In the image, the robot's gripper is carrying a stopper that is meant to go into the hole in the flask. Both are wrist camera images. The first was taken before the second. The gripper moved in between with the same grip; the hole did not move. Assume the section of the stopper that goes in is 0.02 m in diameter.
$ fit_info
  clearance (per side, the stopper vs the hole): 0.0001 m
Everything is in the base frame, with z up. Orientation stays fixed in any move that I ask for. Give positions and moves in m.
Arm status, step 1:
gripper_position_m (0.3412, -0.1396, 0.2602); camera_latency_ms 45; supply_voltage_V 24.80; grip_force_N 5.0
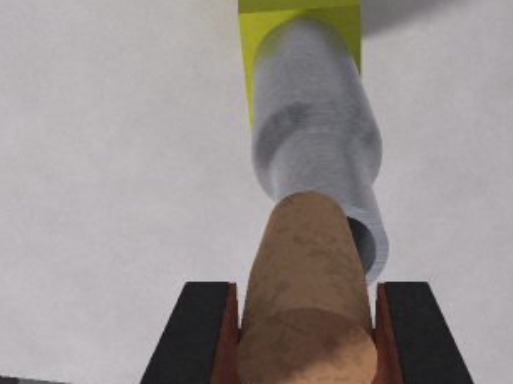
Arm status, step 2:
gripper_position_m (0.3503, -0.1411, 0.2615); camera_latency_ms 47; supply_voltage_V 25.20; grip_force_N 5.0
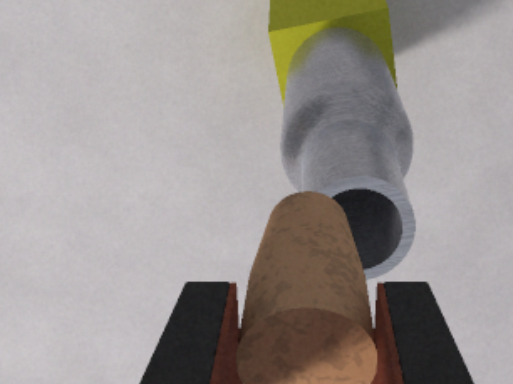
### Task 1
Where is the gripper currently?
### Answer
(0.3503, -0.1411, 0.2615)

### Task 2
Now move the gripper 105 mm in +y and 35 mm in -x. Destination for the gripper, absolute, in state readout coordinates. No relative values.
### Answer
(0.3153, -0.0361, 0.2615)
